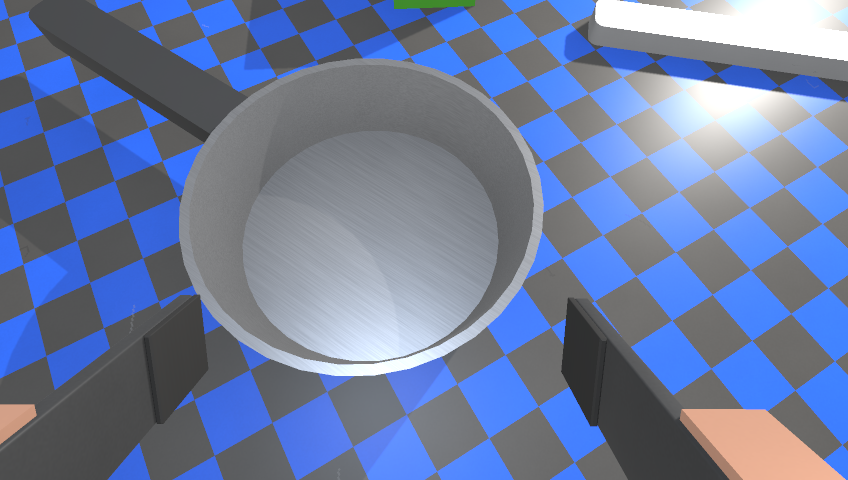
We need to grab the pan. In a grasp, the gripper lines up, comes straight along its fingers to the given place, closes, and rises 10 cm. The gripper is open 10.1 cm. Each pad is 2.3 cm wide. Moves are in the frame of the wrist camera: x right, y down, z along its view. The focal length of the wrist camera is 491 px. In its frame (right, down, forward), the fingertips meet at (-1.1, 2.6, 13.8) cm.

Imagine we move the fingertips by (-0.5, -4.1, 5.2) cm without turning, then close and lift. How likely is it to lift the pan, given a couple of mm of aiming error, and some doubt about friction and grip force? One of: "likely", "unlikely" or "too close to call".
unlikely
